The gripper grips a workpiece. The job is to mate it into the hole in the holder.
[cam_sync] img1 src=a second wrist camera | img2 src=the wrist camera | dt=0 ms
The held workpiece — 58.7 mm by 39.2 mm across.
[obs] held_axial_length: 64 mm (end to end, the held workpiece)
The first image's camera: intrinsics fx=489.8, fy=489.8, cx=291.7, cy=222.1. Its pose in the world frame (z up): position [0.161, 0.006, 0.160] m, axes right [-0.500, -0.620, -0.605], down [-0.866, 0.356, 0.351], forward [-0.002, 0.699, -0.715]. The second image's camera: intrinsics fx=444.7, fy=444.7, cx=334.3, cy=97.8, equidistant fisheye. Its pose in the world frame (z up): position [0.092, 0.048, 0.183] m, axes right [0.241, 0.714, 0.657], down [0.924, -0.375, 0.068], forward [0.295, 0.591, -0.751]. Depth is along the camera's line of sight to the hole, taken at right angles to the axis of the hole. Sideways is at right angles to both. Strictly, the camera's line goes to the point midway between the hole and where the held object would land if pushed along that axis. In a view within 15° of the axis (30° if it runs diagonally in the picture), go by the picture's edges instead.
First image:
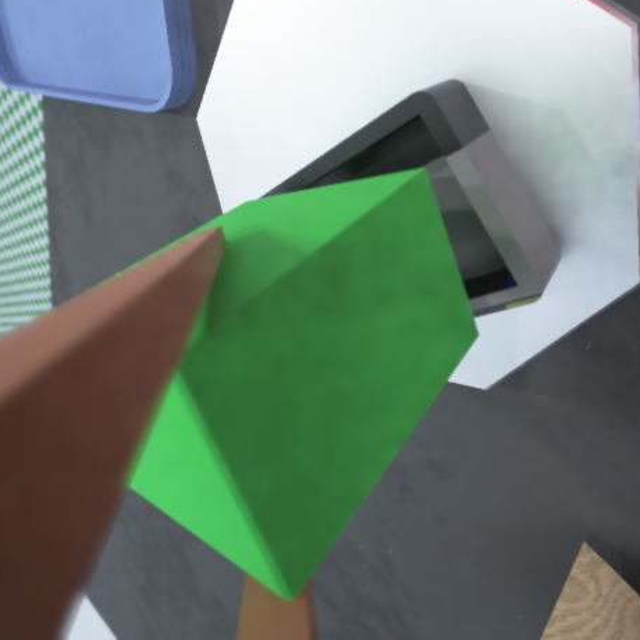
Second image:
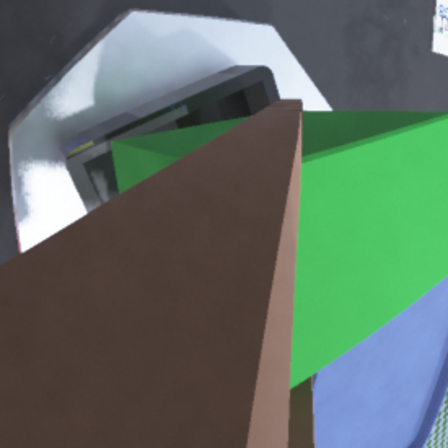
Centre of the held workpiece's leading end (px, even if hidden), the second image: (214, 189)
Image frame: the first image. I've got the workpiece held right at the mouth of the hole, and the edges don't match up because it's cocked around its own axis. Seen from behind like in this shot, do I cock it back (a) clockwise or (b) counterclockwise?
b
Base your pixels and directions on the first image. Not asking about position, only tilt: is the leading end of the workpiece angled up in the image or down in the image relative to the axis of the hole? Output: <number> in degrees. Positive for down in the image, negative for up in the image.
-1.5
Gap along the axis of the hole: 8.0 mm
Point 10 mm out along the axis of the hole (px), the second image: (216, 190)
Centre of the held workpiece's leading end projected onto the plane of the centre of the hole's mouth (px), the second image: (203, 183)
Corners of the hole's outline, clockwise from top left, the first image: (255, 218), (419, 113), (518, 286), (326, 340)
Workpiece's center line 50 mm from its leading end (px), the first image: (196, 382)
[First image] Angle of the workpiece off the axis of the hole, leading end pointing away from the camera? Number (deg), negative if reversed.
-6.3
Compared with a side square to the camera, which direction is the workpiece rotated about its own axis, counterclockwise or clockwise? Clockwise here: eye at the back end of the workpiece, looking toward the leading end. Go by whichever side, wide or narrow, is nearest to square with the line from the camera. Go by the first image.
Clockwise
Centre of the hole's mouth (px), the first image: (364, 246)
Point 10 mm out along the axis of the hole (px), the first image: (344, 261)
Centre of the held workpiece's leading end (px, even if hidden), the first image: (348, 257)
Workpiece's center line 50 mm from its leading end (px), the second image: (335, 222)
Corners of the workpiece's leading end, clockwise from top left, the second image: (112, 143), (281, 112), (293, 221), (139, 276)
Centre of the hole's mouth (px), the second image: (202, 182)
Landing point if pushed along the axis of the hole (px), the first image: (364, 245)
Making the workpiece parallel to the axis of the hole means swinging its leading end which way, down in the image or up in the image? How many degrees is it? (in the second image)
Up, 6.3 degrees
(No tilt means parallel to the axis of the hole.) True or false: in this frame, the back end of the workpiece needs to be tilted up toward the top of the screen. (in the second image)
False
